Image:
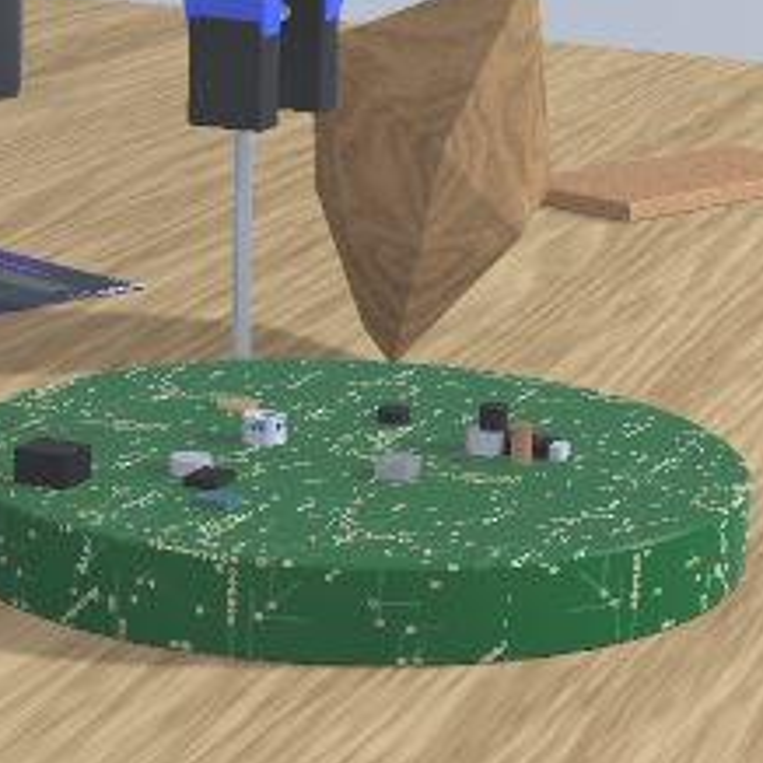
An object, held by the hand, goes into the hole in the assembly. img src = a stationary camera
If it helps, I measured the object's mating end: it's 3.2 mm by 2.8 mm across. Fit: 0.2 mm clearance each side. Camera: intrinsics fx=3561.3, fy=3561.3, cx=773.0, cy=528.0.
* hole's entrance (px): [264, 414]
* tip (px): [240, 358]
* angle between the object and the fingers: 1.7 degrees
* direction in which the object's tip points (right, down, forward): [-0.06, 0.95, 0.30]
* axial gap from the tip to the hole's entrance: 10 mm
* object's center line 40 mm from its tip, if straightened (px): [246, 141]
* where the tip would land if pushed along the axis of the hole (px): [239, 410]
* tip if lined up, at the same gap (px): [265, 362]
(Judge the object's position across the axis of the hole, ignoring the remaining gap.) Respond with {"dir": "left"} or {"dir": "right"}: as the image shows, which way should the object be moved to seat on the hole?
{"dir": "right"}
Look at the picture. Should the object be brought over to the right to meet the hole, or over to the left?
right
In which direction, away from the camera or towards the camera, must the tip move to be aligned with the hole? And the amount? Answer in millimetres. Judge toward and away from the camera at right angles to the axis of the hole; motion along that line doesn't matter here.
Unclear from this view: probably between 10 mm towards and 1 mm away. I'd look again from closer, or from another side.
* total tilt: 1.6 degrees
